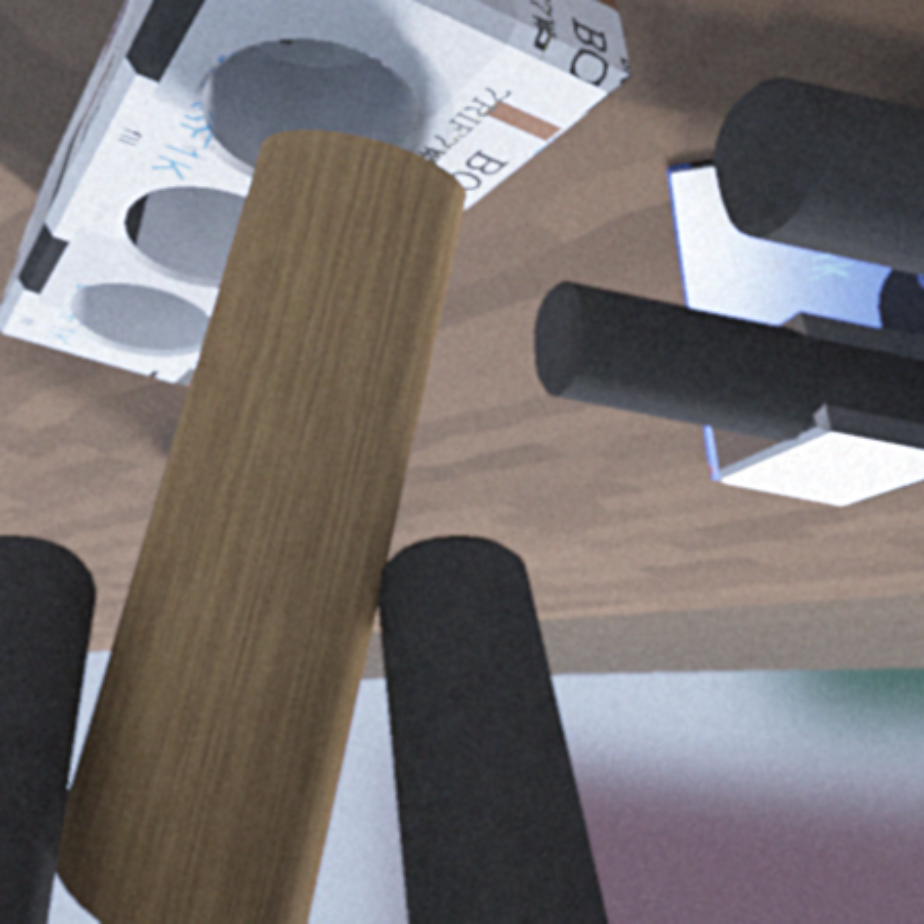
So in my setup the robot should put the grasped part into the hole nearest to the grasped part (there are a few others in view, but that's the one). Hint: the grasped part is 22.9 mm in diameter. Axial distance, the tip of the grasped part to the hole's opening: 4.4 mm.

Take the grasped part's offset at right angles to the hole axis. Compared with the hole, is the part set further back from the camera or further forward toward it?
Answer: Further back
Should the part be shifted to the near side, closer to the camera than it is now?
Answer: Yes
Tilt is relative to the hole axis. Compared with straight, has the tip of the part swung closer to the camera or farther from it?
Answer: closer
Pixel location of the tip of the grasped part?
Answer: [361, 175]
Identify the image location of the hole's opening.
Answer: [305, 122]
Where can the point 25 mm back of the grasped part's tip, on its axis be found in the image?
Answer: [302, 403]
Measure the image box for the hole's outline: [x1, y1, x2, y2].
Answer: [200, 44, 412, 186]
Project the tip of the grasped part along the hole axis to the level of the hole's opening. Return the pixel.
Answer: [362, 144]
